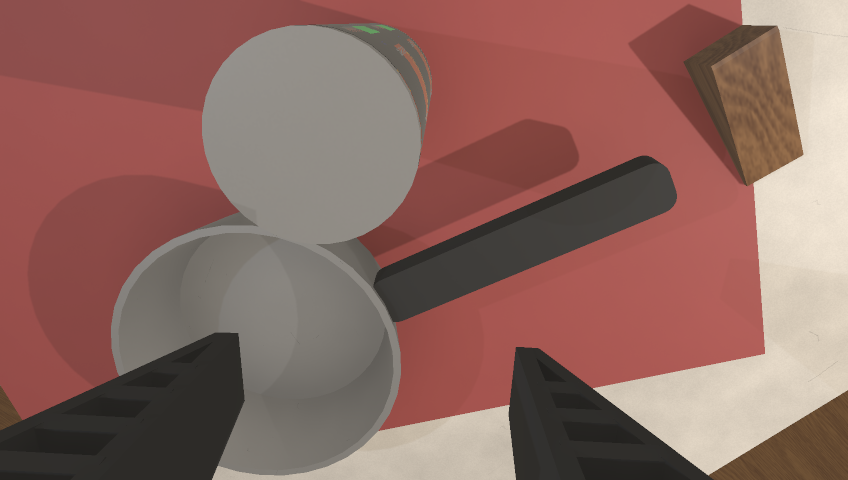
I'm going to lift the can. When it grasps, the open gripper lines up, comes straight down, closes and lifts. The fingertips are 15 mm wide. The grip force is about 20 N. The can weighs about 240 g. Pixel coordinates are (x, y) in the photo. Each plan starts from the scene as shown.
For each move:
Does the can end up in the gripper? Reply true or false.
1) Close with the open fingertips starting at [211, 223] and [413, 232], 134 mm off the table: false
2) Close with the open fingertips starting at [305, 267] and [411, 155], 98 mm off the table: false
